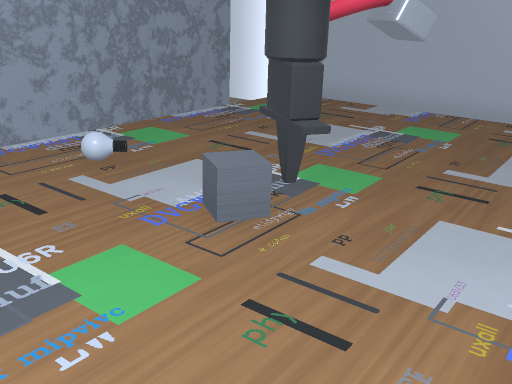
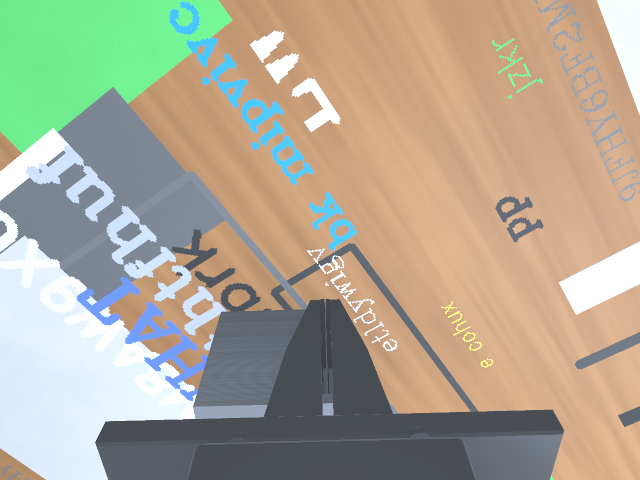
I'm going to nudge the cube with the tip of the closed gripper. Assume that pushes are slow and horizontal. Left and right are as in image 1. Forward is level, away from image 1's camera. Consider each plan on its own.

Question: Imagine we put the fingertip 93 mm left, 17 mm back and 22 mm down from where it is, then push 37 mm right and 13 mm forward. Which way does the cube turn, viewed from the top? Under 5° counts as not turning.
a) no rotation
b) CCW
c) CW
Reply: a

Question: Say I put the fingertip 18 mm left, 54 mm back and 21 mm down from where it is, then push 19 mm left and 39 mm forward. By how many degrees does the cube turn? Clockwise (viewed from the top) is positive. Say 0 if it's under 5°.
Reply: 0

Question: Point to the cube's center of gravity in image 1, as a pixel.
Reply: (235, 184)
